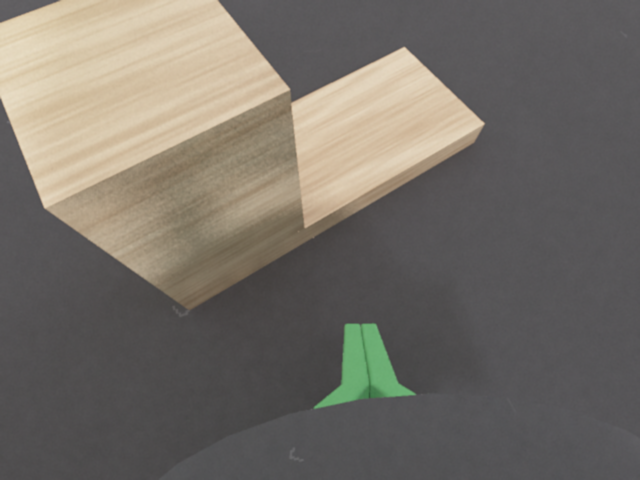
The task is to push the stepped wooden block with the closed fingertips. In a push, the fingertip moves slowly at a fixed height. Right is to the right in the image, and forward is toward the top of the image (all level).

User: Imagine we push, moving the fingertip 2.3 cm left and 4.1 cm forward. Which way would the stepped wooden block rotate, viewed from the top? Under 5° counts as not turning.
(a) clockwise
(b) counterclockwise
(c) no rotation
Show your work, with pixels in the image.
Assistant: The push goes from (360, 338) to (280, 206).
In the image, it goes mostly up.
The center of mass is at (232, 157). Projected to the push's height, it's at (242, 182).
The push's line passes right of the center of mass.
Pushing up, right of the center of mass, turns it counterclockwise.
Answer: b

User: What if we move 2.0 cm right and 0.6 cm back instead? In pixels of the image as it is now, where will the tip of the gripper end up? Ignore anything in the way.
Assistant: (437, 361)

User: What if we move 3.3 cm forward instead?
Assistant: (356, 229)

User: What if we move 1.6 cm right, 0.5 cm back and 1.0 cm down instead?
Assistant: (412, 360)
